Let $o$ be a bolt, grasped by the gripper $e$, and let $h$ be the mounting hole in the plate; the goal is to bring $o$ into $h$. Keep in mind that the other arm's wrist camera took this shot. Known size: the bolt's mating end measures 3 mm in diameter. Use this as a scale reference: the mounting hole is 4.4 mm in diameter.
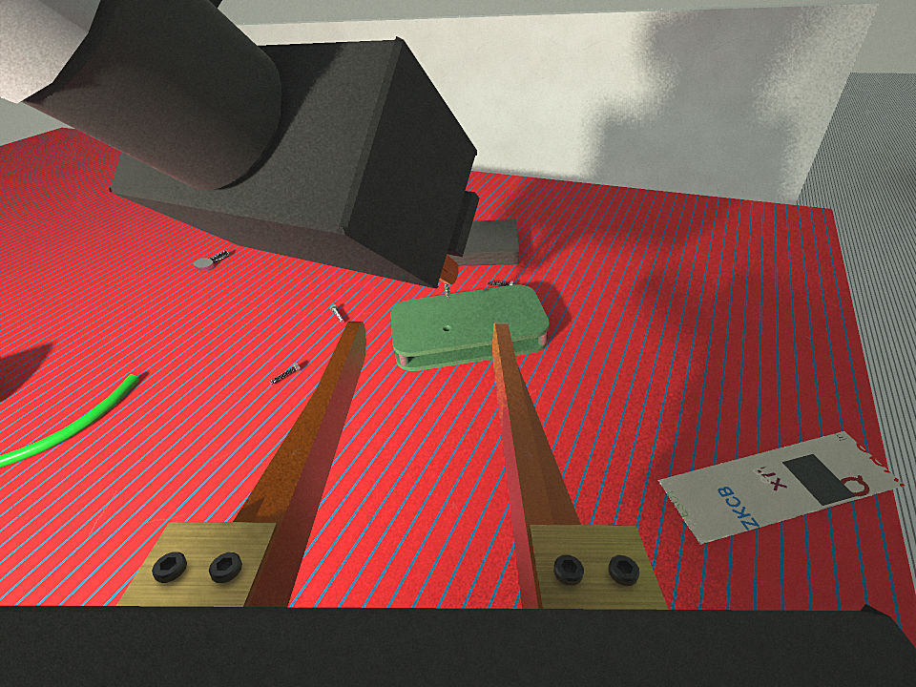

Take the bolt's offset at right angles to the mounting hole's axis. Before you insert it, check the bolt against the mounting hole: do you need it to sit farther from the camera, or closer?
Closer
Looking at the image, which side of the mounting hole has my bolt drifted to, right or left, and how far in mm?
Right, 2.8 mm
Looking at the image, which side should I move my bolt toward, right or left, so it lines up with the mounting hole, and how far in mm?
Left, 2.8 mm
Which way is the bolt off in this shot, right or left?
It's off to the right.
